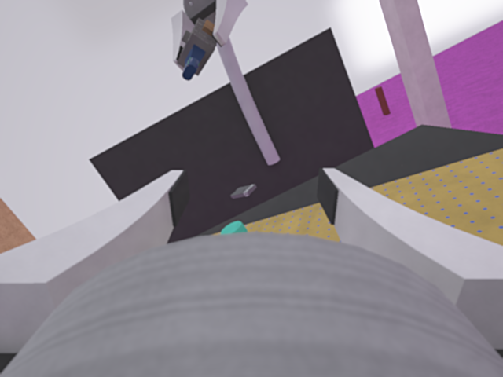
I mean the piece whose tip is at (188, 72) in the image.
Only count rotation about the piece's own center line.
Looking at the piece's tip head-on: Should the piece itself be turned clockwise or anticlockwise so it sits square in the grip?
clockwise

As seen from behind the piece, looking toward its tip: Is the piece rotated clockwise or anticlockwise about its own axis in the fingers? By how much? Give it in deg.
clockwise, 23°

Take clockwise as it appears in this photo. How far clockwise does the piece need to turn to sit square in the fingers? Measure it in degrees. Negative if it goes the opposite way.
+23

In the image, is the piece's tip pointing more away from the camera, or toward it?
toward
